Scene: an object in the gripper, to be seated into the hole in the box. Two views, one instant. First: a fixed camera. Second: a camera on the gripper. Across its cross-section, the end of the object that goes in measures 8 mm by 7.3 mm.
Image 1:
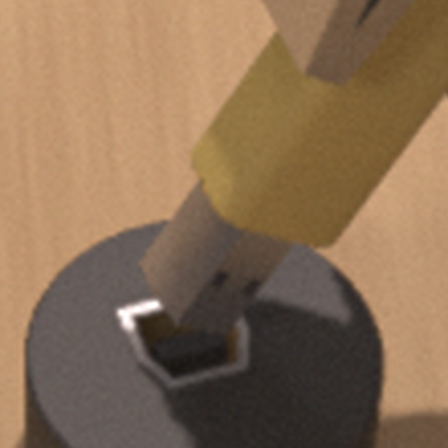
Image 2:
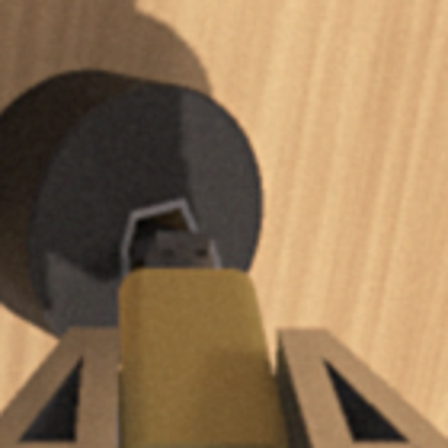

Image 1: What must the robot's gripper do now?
Swing the object's back end 28° left and 20° closer to the camera, pivoting on its tip. Turn it 3° counterclockwise, as seen from its back end. Shift the object 0.8 mm closer to the camera. Then guide it straight in.
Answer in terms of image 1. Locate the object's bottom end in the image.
(187, 302)
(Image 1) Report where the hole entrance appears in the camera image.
(190, 337)
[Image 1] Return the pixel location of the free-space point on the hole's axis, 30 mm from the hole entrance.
(204, 112)
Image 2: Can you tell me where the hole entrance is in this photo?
(160, 246)
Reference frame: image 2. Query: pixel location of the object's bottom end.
(182, 262)
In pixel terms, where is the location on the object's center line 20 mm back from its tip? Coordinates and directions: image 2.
(190, 350)
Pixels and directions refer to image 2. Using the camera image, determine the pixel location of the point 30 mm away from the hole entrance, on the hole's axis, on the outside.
(348, 320)
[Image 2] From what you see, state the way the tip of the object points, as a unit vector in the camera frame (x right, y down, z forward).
[0.00, -0.46, 0.89]
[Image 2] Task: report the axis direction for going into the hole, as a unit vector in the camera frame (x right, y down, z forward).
[-0.55, -0.27, 0.79]
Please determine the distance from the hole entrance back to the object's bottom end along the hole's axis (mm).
3.8
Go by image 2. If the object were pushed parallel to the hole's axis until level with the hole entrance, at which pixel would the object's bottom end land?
(162, 254)
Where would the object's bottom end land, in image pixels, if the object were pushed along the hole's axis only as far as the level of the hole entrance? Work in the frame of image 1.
(185, 329)
